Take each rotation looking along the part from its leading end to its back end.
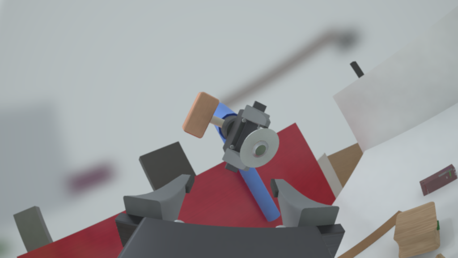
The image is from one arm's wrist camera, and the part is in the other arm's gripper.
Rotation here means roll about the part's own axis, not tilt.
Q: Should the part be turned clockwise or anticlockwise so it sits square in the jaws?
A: anticlockwise
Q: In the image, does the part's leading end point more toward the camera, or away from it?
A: toward
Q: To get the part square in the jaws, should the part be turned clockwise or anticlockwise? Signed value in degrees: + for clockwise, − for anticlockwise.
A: -20
